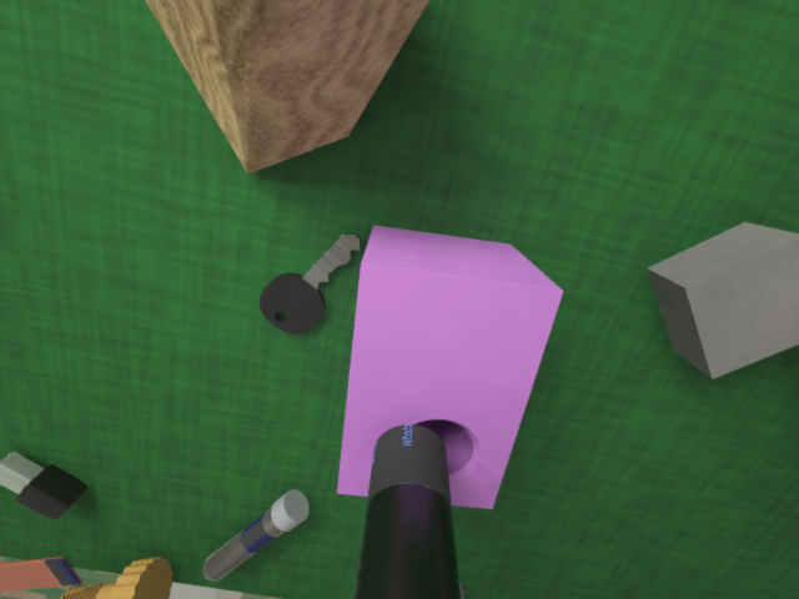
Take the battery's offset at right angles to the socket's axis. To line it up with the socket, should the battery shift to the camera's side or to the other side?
the other side

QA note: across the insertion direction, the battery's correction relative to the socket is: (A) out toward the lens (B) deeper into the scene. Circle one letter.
B

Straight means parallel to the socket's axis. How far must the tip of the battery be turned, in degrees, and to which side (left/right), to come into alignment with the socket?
2 degrees, left

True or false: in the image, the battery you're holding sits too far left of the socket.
True

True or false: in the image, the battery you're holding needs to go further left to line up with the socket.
False

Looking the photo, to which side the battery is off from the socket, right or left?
Left
